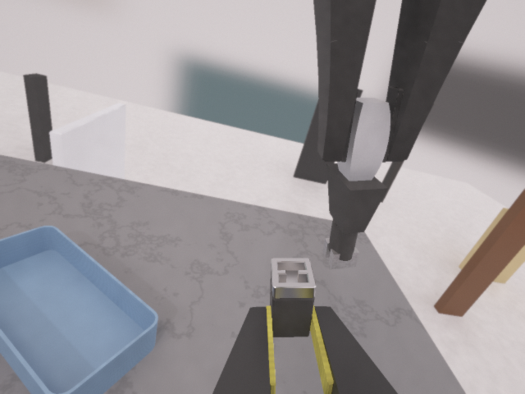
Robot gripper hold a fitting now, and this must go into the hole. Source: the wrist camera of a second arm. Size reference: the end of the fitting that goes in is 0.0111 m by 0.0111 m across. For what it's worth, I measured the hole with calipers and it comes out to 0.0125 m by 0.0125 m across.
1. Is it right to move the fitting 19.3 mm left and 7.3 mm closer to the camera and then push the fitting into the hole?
No. Turn the fitting 7 degrees clockwise, as seen from its tail end. Then make that move, and guide it straight in.
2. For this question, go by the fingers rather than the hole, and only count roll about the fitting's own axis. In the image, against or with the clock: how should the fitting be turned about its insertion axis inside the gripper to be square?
with the clock
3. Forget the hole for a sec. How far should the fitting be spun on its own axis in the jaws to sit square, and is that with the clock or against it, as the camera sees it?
7 degrees with the clock
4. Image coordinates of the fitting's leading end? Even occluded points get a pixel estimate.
[338, 260]
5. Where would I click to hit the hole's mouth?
[292, 271]
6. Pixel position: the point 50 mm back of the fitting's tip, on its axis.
[358, 153]
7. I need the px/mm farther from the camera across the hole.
1.6
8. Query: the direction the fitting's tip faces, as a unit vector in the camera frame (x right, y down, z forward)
[-0.01, 0.87, 0.48]
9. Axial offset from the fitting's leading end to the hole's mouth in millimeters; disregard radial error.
5.0 mm
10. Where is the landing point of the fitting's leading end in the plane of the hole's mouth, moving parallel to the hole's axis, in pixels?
[337, 268]
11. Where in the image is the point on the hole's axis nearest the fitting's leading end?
[293, 262]
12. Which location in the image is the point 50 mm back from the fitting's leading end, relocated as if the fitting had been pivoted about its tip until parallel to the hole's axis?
[358, 153]
